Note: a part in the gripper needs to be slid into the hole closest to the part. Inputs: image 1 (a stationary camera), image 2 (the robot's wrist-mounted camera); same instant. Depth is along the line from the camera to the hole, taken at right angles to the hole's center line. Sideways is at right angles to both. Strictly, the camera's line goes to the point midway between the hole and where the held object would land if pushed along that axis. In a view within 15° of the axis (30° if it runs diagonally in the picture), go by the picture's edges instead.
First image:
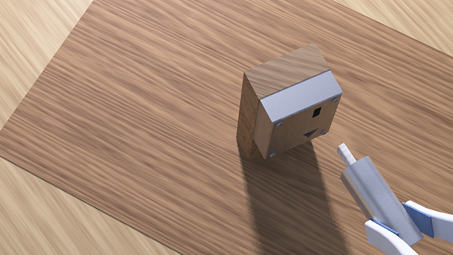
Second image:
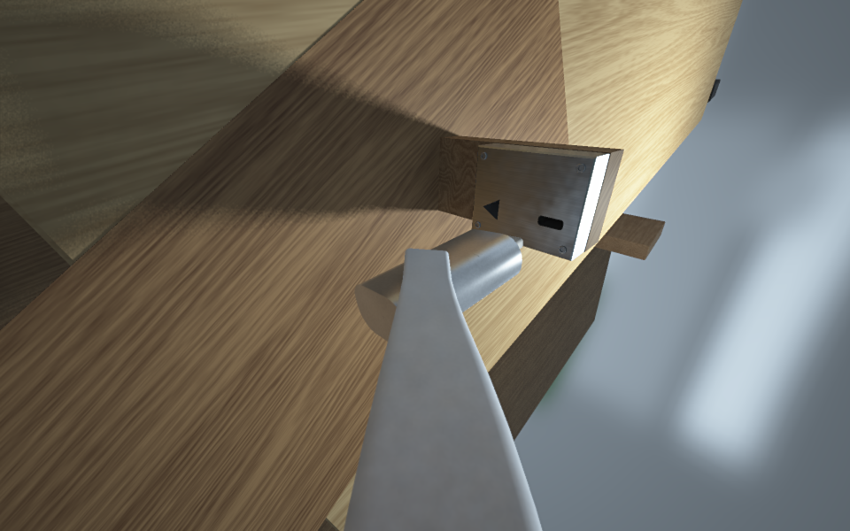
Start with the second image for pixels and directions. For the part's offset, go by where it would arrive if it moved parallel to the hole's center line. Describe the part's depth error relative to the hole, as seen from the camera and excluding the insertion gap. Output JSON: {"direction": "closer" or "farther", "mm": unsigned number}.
{"direction": "farther", "mm": 8}

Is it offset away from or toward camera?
Away

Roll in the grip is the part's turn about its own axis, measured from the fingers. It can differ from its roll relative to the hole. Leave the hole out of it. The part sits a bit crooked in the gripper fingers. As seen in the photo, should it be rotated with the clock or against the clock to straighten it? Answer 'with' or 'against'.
with

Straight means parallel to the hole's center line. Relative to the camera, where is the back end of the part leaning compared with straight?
Away from the camera

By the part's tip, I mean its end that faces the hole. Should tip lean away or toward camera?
away

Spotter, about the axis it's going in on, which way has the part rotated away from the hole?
Counterclockwise

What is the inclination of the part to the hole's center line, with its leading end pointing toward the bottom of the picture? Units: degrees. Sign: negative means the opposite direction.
-2

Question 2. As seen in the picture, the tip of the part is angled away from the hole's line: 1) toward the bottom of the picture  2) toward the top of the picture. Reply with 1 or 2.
2
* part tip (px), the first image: [340, 147]
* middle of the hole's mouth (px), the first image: [316, 112]
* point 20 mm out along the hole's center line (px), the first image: [330, 136]
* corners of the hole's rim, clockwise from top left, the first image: [314, 109], [321, 106], [319, 115], [311, 118]
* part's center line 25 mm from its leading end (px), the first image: [360, 177]
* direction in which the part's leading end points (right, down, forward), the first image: [-0.52, -0.81, 0.27]
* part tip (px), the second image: [511, 240]
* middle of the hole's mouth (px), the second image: [550, 222]
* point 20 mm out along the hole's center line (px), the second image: [532, 231]
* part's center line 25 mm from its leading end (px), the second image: [479, 259]
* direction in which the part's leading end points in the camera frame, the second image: [0.74, -0.38, 0.56]
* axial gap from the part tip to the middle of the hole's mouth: 28 mm
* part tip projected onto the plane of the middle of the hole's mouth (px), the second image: [536, 227]
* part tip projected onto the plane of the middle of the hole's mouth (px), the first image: [321, 114]

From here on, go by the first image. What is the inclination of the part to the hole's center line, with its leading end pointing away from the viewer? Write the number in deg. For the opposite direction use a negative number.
-5

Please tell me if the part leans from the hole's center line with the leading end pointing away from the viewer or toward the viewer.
toward

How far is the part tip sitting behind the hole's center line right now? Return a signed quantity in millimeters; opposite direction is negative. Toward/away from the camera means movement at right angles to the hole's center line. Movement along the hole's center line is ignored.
8

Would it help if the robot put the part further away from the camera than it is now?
No

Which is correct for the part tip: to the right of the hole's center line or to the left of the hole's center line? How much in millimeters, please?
2 mm right

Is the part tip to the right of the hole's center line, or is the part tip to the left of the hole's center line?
right
